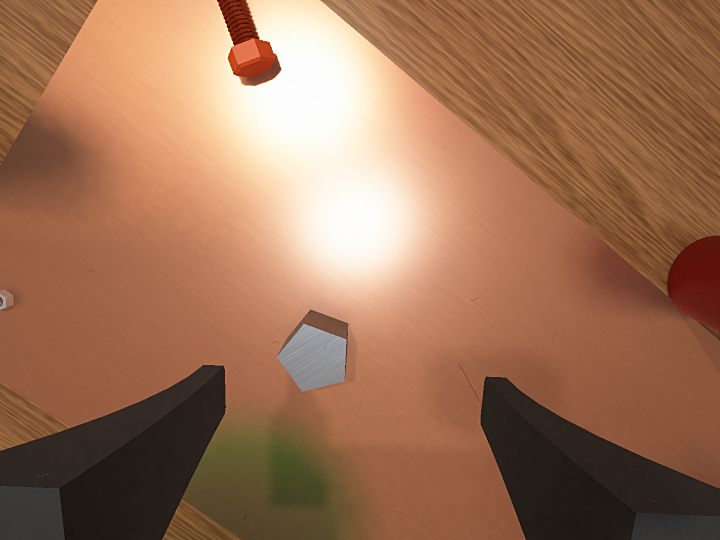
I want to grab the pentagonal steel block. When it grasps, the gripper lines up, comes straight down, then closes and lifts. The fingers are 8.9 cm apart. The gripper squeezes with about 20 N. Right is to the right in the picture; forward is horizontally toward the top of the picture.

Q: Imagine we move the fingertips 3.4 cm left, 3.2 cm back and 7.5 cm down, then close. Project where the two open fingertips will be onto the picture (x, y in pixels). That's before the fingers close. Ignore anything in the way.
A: [213, 376] and [376, 383]

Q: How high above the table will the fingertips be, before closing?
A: 1.1 cm

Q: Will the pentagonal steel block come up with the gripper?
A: Yes
